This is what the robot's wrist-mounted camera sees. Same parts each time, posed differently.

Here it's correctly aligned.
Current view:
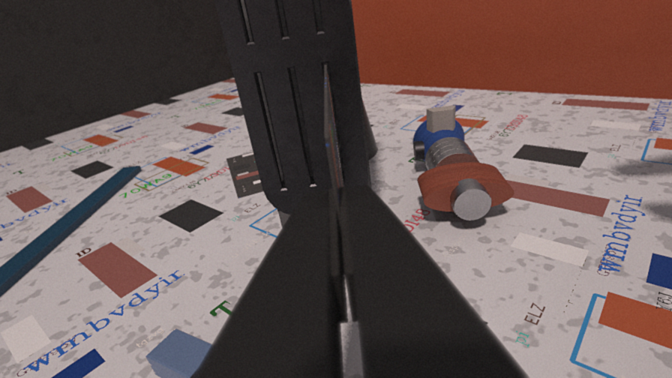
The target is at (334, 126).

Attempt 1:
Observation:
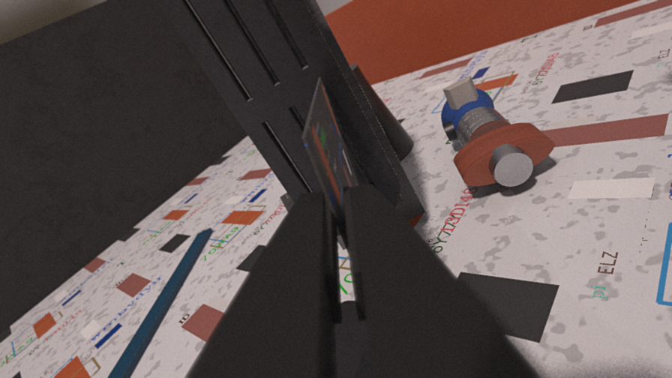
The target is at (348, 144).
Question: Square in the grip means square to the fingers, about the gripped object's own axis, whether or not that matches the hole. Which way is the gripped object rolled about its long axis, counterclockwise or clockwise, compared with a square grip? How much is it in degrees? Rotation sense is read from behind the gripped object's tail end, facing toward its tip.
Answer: counterclockwise, 11 degrees
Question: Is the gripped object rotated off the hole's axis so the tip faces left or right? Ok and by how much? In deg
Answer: right, 1 degree
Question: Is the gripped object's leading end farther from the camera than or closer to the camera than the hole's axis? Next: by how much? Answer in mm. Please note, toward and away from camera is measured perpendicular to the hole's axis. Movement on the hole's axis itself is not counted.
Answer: closer, 6 mm
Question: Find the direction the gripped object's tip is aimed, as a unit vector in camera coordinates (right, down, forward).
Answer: [0.00, -0.42, 0.91]

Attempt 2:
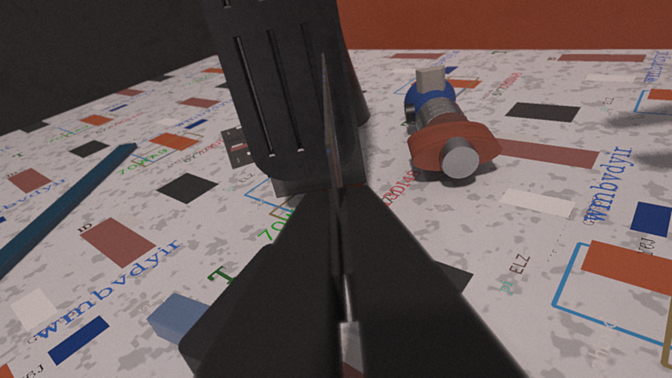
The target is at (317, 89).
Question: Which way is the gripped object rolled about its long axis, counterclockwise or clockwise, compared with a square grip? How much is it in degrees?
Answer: 0 degrees
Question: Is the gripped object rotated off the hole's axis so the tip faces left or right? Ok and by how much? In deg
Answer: 0 degrees
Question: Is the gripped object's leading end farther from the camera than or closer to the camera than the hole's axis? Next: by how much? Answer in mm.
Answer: farther, 9 mm
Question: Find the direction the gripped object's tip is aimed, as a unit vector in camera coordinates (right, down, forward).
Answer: [-0.04, -0.52, 0.85]

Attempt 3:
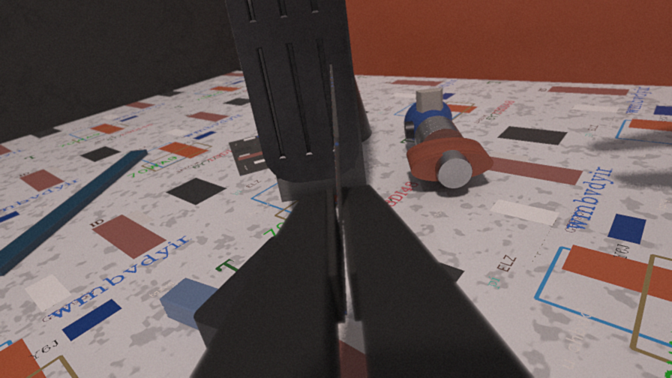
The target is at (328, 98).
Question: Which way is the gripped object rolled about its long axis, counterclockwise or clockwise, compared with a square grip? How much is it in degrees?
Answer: clockwise, 5 degrees
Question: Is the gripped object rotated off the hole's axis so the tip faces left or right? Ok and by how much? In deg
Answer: 0 degrees
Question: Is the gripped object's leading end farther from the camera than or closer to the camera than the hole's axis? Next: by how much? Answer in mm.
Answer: farther, 6 mm
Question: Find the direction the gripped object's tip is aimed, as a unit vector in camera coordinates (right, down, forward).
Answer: [-0.03, -0.46, 0.89]

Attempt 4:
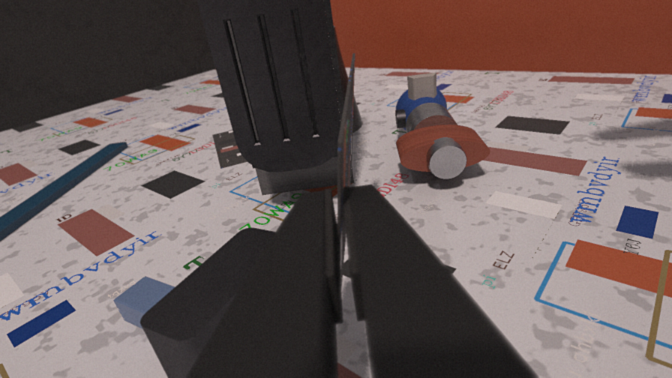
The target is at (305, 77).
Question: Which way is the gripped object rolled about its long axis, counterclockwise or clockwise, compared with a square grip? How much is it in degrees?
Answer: clockwise, 8 degrees
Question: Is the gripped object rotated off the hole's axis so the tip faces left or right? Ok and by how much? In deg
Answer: right, 6 degrees
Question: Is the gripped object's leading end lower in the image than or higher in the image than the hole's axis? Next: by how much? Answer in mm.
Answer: lower, 15 mm
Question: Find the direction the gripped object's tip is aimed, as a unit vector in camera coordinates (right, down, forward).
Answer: [0.07, -0.52, 0.85]
